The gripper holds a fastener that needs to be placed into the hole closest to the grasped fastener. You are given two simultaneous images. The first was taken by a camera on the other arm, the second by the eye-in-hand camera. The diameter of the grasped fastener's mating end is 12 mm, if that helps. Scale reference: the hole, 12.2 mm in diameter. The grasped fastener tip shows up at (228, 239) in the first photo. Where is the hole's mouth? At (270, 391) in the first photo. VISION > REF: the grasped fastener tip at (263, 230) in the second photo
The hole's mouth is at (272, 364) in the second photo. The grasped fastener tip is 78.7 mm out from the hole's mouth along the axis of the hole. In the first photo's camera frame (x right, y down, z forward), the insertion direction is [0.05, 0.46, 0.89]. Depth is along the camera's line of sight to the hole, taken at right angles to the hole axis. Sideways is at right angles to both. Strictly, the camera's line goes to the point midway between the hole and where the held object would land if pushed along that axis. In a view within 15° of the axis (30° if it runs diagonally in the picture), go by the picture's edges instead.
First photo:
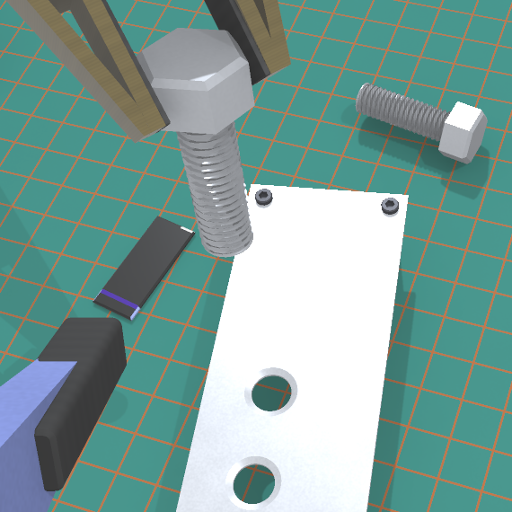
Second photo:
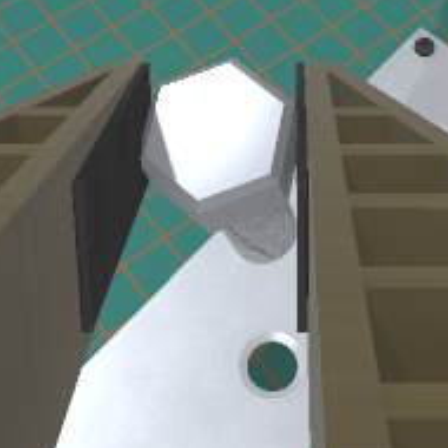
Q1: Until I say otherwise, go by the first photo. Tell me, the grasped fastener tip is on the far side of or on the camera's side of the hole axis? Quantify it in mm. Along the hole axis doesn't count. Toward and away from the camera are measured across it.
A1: far side, 0.8 mm
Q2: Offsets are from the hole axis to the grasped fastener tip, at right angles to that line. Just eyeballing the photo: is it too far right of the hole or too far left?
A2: It's too far right.
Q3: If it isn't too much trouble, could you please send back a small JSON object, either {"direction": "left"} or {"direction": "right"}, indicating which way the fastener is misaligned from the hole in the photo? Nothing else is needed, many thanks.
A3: {"direction": "right"}
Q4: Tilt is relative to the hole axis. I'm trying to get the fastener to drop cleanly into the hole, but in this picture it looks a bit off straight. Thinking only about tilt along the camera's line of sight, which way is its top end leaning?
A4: Away from the camera
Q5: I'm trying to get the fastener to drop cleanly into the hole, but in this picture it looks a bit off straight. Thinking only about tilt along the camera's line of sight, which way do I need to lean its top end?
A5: Toward the camera
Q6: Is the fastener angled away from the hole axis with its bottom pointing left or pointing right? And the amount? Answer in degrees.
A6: left, 6°
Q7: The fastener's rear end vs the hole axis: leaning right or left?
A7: right
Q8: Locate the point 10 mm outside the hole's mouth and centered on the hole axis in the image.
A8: (265, 377)
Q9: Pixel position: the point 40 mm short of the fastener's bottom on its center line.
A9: (198, 90)
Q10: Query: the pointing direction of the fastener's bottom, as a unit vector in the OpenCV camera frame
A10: [0.02, 0.63, 0.78]
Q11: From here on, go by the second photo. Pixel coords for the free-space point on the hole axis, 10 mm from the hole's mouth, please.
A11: (273, 352)
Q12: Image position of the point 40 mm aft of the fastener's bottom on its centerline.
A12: (224, 151)
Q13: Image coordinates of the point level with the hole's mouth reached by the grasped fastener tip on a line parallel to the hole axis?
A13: (261, 365)
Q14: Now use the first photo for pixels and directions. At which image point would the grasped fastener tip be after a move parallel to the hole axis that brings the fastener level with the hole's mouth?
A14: (278, 386)
